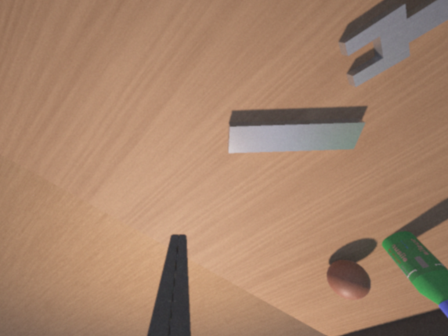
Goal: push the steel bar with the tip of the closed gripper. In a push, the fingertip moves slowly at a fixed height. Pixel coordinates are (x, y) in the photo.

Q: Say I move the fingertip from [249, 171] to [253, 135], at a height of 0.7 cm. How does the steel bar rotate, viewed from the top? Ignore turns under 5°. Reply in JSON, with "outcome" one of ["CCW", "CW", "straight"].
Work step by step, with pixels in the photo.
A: In the photo, it goes mostly up.
The center of mass is at [292, 136].
The push's line passes left of the center of mass.
Pushing up, left of the center of mass, turns it clockwise.
Answer: {"outcome": "CW"}
